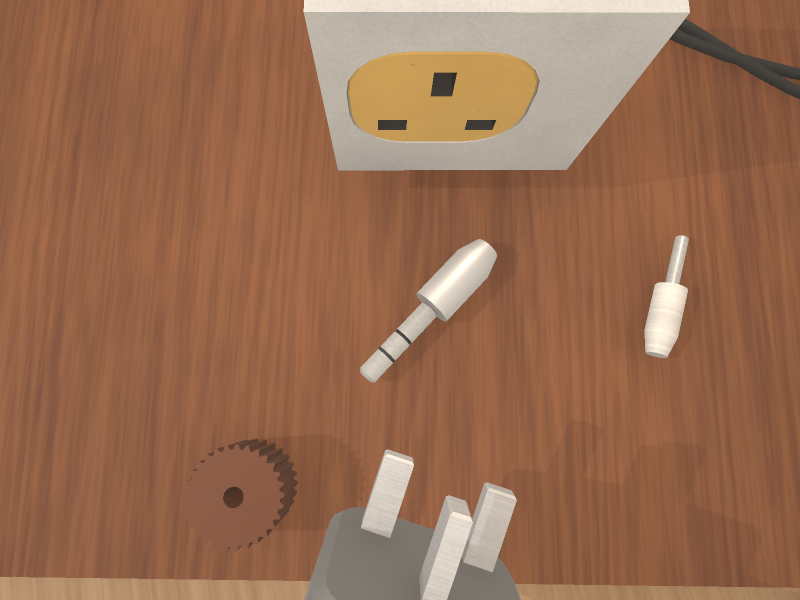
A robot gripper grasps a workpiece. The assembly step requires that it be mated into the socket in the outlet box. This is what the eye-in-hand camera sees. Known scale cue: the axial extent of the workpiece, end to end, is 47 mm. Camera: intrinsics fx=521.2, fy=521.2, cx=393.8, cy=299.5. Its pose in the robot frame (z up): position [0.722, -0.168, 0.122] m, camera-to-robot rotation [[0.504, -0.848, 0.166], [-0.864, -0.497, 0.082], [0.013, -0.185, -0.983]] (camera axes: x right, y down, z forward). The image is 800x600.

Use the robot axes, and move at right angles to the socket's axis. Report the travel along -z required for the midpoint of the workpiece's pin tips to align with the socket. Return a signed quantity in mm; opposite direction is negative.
+7.3

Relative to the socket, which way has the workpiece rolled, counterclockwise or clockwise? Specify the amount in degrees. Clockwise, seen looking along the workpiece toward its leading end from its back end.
0°

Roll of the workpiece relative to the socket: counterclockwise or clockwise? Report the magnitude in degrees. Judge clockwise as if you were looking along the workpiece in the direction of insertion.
0°

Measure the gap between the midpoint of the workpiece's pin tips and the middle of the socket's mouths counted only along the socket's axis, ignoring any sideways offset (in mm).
84.1 mm

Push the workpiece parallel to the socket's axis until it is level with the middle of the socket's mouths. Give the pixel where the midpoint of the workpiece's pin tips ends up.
[443, 85]

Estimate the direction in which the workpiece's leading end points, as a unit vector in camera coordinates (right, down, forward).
[0.31, -0.95, -0.02]

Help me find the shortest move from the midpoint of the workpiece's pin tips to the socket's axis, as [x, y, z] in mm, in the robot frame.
[0.0, 0.1, -7.3]

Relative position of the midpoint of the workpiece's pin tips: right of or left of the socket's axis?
Right

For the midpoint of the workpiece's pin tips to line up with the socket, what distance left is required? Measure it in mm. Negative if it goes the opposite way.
+0.9

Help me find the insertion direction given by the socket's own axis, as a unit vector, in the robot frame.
[0.86, 0.51, 0.00]

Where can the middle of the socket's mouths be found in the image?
[439, 104]

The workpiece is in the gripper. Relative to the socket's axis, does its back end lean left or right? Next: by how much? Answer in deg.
Left, 20°

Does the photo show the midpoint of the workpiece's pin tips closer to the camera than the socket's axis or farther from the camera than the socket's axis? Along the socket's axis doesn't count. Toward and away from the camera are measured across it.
Closer

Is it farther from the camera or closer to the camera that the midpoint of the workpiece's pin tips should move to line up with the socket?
Farther

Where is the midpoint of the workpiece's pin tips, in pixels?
[455, 489]

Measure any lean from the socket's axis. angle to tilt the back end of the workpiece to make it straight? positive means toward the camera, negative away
+10°

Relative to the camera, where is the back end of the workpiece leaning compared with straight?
Away from the camera
